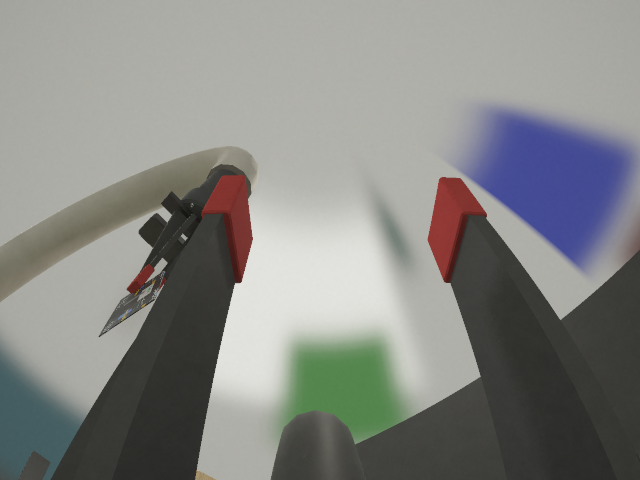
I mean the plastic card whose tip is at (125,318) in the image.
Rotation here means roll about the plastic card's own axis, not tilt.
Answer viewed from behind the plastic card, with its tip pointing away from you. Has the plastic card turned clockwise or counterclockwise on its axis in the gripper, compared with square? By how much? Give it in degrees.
Counterclockwise, 13°

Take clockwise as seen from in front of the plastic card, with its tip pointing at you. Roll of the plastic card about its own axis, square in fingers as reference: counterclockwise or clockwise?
Clockwise
